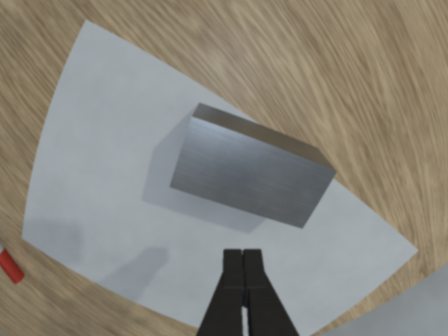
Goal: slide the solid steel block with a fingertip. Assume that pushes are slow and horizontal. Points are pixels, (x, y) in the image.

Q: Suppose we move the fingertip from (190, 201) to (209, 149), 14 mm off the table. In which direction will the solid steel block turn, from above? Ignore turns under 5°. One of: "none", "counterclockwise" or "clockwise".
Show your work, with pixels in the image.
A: In the image, it goes mostly up.
The center of mass is at (251, 165).
The push's line passes left of the center of mass.
Pushing up, left of the center of mass, turns it clockwise.
Answer: clockwise
